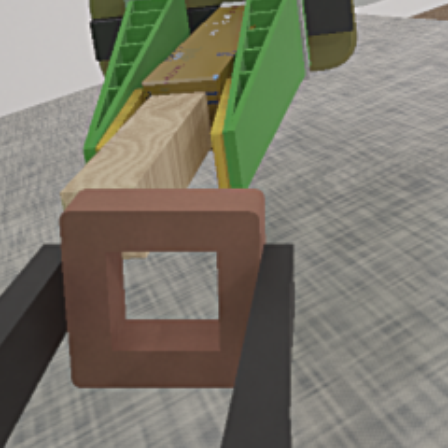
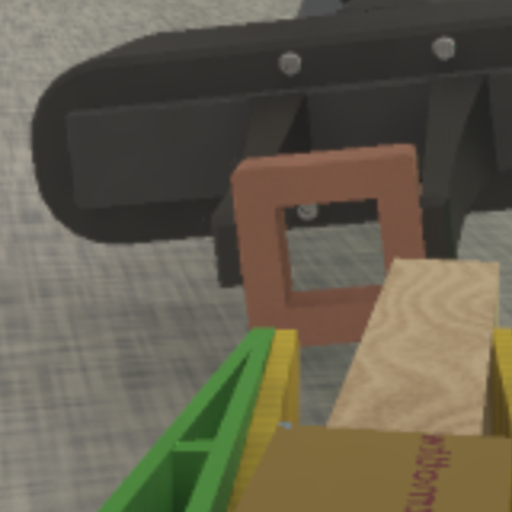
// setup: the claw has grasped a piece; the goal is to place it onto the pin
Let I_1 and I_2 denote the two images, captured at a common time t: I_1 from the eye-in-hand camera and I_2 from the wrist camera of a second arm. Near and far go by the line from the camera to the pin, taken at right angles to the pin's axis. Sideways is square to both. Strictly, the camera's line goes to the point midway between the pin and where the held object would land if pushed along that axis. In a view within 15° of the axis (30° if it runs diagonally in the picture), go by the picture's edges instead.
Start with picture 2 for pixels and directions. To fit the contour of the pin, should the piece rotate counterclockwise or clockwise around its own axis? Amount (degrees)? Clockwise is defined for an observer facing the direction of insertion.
counterclockwise, 6°

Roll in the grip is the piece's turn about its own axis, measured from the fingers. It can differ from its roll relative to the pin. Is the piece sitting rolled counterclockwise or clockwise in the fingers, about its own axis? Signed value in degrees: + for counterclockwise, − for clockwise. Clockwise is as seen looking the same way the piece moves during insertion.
0

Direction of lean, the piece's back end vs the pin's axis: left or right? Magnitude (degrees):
left, 4°

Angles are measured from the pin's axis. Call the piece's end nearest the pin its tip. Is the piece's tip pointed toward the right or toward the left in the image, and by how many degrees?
Toward the right, 4°

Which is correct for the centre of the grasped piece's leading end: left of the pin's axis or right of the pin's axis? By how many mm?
left, 17.3 mm

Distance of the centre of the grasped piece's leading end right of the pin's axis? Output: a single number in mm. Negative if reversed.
-17.3
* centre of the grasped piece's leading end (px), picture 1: [174, 273]
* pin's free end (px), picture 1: [98, 231]
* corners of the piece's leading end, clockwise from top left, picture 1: [76, 187], [264, 187], [268, 354], [89, 354]
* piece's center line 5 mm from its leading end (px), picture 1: [166, 294]
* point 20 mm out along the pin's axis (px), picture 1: [41, 307]
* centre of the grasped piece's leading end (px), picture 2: [331, 253]
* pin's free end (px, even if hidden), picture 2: [448, 306]
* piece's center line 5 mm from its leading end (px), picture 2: [335, 242]
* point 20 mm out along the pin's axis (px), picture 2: [459, 255]
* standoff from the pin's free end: 15.2 mm
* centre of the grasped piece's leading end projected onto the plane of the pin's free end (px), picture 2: [309, 291]
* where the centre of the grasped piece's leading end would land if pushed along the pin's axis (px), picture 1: [202, 219]

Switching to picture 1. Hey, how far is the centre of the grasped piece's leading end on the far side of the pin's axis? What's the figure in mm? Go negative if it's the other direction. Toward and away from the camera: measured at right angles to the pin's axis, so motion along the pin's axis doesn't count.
-12.2
